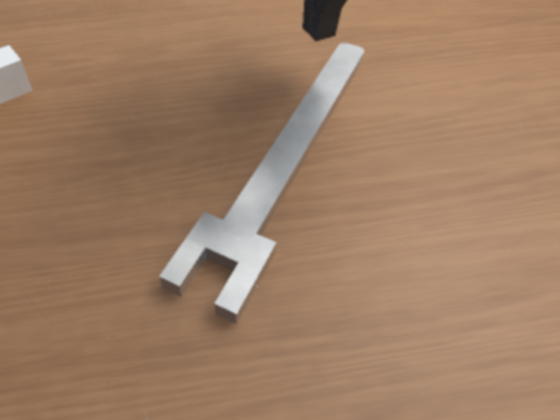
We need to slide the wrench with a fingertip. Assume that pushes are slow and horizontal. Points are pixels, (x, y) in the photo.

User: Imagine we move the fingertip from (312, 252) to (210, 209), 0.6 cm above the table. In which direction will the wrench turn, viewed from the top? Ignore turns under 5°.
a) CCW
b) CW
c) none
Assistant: b
